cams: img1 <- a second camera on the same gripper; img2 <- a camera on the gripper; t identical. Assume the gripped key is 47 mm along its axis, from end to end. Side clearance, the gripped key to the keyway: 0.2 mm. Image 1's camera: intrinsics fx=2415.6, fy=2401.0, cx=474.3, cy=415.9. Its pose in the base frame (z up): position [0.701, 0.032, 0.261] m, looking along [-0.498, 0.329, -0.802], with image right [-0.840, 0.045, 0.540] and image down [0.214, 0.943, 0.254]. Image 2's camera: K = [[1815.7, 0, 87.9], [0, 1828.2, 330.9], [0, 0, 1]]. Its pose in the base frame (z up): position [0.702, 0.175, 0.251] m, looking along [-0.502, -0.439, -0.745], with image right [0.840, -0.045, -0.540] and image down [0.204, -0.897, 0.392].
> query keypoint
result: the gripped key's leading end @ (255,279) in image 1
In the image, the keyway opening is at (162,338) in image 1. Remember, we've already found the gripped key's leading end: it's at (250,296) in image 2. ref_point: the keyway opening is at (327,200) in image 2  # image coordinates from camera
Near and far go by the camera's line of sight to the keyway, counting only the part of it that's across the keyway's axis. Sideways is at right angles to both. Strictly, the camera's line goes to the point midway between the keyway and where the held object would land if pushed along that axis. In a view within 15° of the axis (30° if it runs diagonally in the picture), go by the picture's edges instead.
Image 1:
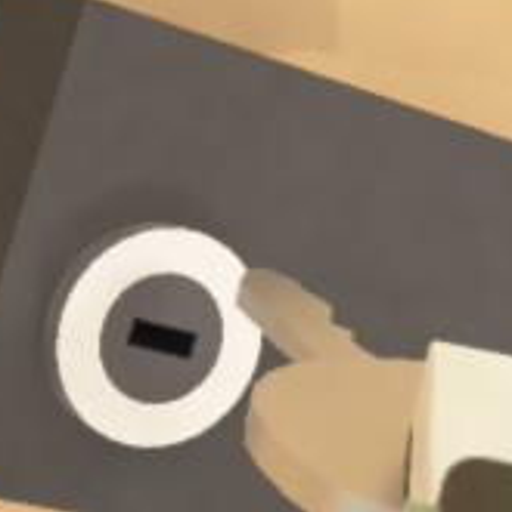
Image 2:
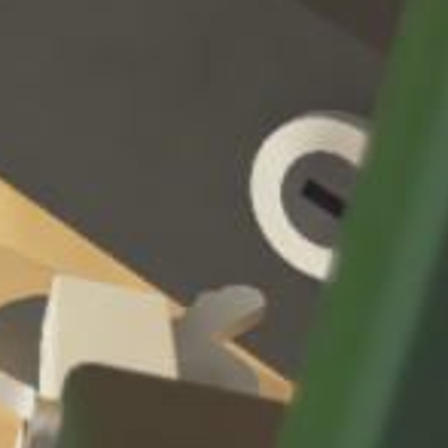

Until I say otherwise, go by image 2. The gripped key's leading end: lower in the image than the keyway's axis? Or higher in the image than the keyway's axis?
Lower

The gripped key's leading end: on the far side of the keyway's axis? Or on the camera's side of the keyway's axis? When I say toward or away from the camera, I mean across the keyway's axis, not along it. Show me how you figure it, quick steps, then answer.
Image 2: tip at (250,296), keyway at (327,200)
Image 1: tip at (255,279), keyway at (162,338)
Let g be the gap along the axis, d the offset away from image 2's camera, and s the offset downward in image 2
s ≈ 3.2 mm
In image 2 it looks 13.4 mm out along the axis: 0.55 g + 0.83 d - 0.01 s = 13.4
In image 1 it looks -8.1 mm across the axis (down is positive): -0.99 d - 0.17 s = -8.1
Solving: g = 12.9 mm, d = 7.6 mm
Answer: Far side

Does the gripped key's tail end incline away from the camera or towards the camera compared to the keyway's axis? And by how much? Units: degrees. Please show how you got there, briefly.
Tip at (250,296)
10 mm back along its center line: (213,316)
If it were straight, that would be at (207,331)
The difference has a component of 12.5 px towards the camera
At about 7.17 px/mm, that's 12.5 / 7.17 = 1.7 mm
Its tail end leans asin(1.7 / 10) = 10° that way, so its tip points away from the camera
Answer: Towards, 10 deg

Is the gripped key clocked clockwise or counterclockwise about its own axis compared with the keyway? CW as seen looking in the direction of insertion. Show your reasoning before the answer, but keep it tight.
Across its tip, its midline runs from (243,293) to (257,299)
Matched to the keyway, that would run from (243,292) to (257,301)
So it's rolled about 13° counterclockwise
Answer: Counterclockwise
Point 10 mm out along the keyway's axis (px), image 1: (213,365)
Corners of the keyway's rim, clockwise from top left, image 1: (134,317), (197,333), (189,360), (125,344)
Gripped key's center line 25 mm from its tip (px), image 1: (390,406)
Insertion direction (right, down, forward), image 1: [-0.54, -0.25, 0.80]
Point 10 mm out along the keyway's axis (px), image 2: (287,231)
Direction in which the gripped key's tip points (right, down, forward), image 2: [0.48, -0.24, 0.84]
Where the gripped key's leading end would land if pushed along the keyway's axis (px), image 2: (301,255)
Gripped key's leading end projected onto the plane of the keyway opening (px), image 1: (188,249)

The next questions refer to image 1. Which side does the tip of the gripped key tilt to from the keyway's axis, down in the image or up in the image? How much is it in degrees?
Up, 11 deg

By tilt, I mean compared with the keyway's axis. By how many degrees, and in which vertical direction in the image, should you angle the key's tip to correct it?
11° down
